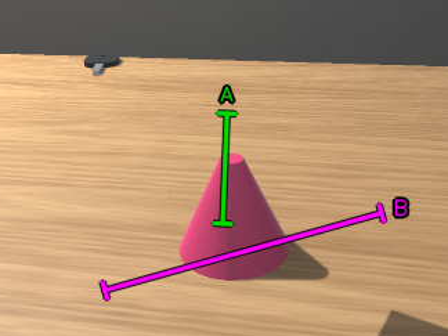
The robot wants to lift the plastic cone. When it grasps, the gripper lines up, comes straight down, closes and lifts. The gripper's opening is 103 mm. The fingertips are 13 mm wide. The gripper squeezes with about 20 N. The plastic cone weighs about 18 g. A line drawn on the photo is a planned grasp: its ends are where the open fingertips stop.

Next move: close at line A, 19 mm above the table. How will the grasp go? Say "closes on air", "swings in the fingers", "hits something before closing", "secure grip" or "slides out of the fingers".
secure grip
